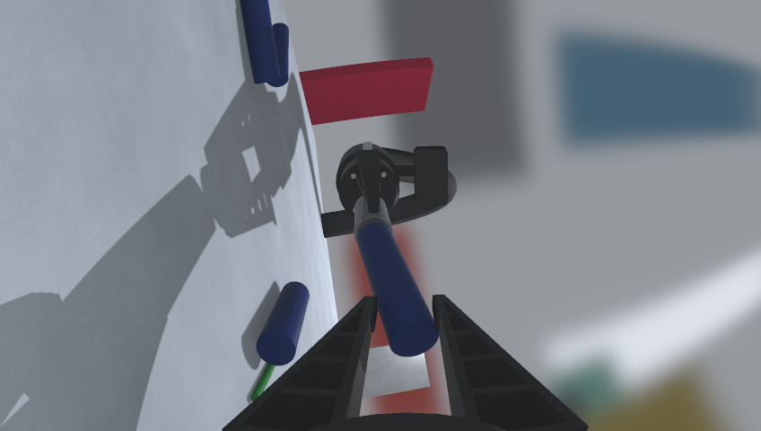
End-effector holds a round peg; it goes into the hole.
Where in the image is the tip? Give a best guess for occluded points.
[374, 238]
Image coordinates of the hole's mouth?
[373, 233]
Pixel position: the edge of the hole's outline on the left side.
[356, 236]
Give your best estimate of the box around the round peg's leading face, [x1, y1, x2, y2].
[356, 222, 391, 253]
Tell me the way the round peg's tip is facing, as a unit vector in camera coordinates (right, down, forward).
[-0.21, -0.44, 0.87]
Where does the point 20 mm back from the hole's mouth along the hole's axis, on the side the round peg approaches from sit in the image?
[375, 245]
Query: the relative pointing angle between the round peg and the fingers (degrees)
22
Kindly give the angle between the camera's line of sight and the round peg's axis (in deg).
32
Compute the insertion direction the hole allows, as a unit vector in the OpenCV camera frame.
[-0.06, -0.30, 0.95]
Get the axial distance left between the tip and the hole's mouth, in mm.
15
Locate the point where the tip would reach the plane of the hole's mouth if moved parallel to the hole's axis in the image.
[373, 230]
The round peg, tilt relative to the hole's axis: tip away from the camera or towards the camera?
Towards
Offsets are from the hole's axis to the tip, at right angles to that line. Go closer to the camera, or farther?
Farther.
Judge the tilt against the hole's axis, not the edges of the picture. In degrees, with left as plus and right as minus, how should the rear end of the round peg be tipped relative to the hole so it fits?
+7°
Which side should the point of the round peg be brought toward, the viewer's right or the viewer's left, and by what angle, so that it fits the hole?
The viewer's right, 7°
